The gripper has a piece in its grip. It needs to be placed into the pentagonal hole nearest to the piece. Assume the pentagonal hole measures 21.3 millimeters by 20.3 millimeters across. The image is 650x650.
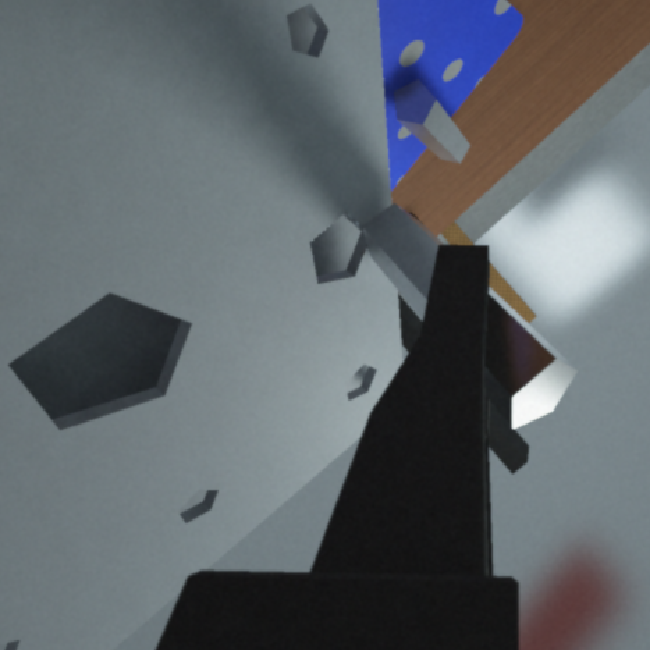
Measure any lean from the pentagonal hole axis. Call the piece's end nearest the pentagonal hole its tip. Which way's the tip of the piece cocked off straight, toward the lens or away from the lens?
Away
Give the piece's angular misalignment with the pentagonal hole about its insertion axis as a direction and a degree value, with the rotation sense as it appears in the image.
anticlockwise 9 deg
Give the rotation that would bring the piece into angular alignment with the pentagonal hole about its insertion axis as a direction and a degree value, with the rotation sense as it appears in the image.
clockwise 9 deg
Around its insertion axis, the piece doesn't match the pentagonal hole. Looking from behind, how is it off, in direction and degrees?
Counter-clockwise by 9°
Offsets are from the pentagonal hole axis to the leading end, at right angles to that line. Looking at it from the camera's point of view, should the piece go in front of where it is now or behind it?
front
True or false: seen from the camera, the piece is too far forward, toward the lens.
False
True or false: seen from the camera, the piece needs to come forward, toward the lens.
True
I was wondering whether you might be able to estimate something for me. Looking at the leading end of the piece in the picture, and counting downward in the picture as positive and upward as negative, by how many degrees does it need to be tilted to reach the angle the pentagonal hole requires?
+14°
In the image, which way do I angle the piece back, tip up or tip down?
Tip down
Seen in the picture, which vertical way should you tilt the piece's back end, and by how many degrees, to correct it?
Up, 14°
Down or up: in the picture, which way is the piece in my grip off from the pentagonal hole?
up
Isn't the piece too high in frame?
Yes
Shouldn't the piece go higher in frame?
No
